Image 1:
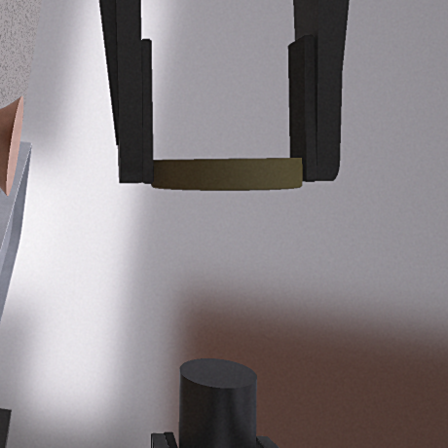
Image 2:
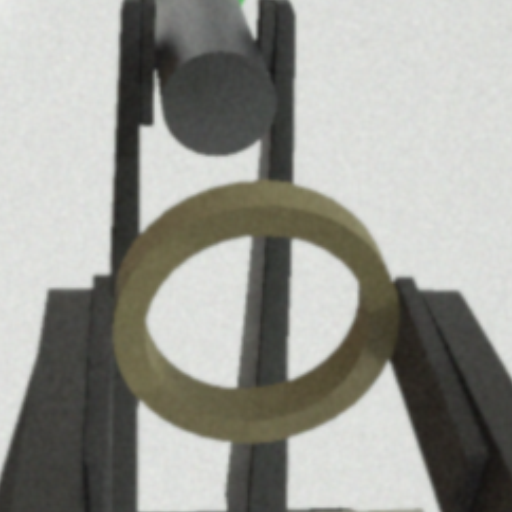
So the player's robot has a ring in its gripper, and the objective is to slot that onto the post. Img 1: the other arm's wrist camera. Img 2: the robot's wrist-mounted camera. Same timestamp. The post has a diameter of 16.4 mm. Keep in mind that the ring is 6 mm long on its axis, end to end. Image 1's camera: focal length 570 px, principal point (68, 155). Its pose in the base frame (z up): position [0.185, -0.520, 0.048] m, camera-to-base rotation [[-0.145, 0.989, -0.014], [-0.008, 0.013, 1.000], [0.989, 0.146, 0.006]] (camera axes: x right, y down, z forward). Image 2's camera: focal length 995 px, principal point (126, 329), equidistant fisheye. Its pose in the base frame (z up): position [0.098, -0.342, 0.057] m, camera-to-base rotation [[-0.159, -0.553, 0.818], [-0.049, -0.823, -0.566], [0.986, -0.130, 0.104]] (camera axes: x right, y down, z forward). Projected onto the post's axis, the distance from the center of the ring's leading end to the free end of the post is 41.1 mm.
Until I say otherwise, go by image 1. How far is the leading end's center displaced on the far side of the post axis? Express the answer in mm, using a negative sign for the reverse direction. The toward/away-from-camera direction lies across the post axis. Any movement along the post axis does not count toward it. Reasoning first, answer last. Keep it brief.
Image 1: leading end at (224, 186), post at (217, 372)
Image 2: leading end at (252, 303), post at (219, 105)
Let g be the gap along the axis, d the offset away from image 1's camera, and s the offset to the right in image 1
s ≈ 1.0 mm
In image 1 it looks 36.4 mm out along the axis: 0.93 g + 0.36 d = 36.4
In image 2 it looks 21.6 mm out along the axis: 0.41 g - 0.8 d + 0.44 s = 21.6
Solving: g = 41.2 mm, d = -5.3 mm
Final answer: -5.3

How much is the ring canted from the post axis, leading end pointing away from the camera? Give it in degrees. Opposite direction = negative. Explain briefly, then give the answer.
If it were straight, the ring would be seen about 86° from end-on
It's seen about 87° from end-on
Its back end leans 87 - 86 = 1° away from the camera, so its leading end points towards the camera
Final answer: -1

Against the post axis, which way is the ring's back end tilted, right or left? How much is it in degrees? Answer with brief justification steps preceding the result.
Leading end at (224, 186)
10 mm back along its center line: (223, 138)
If it were straight, that would be at (224, 138)
The difference has a component of 1.2 px left
At about 4.98 px/mm, that's 1.2 / 4.98 = 0.2 mm
Its back end leans asin(0.2 / 10) = 1° that way, so its leading end points right
Final answer: 1° left

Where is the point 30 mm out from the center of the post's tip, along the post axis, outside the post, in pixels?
(218, 235)

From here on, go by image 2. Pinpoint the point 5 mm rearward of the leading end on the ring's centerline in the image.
(257, 329)

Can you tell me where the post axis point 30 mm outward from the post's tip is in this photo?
(245, 208)

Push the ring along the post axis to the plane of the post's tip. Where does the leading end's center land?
(215, 140)

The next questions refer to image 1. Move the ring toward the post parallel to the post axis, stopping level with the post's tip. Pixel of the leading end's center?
(222, 382)

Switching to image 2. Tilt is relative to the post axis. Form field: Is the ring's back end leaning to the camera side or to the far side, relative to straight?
The back end leans 2° to the camera side.

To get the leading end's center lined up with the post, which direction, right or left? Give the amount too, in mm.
1.7 mm right

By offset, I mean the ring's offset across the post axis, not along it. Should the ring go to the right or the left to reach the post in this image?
The right
